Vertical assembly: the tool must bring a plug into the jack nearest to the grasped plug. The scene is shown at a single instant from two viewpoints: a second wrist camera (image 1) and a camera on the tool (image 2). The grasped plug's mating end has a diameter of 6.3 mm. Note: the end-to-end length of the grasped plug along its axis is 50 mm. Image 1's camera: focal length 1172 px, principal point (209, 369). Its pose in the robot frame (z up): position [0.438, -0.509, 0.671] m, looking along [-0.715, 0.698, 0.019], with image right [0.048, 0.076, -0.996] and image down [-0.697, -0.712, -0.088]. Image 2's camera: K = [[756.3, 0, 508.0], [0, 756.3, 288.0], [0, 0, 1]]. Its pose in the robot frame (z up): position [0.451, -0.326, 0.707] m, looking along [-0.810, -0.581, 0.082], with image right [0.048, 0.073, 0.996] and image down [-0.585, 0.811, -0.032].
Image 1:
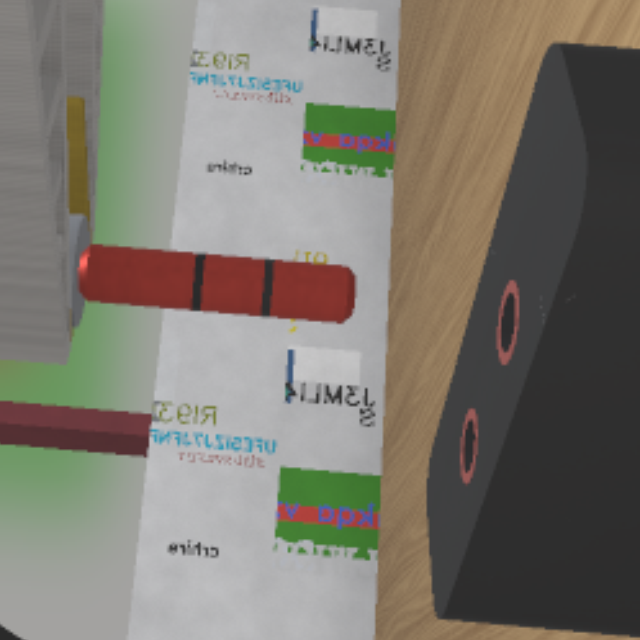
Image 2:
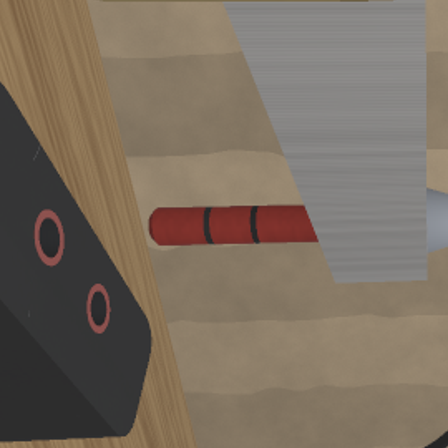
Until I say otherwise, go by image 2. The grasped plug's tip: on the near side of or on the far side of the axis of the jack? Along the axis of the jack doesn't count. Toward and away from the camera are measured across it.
Near side

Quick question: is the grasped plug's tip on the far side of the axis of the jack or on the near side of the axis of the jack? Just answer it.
Near side

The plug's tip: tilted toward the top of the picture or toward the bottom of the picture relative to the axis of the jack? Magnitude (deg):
0.0°

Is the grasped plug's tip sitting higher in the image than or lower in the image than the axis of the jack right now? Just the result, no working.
Higher

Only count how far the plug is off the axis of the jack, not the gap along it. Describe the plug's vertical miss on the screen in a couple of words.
Too far up

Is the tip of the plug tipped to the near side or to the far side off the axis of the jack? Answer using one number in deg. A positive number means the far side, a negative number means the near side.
0.0
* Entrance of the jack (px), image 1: (508, 322)
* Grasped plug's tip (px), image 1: (353, 295)
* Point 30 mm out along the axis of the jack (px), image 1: (237, 299)
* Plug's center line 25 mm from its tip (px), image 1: (126, 275)
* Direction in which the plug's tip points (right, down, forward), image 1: [1.00, 0.09, -0.02]
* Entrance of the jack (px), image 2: (49, 237)
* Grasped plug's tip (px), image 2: (153, 227)
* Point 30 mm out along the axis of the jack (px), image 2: (234, 233)
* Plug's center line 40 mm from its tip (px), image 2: (395, 221)
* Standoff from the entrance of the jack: 17 mm
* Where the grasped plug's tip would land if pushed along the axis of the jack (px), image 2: (44, 229)
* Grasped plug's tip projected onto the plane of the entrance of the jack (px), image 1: (512, 309)
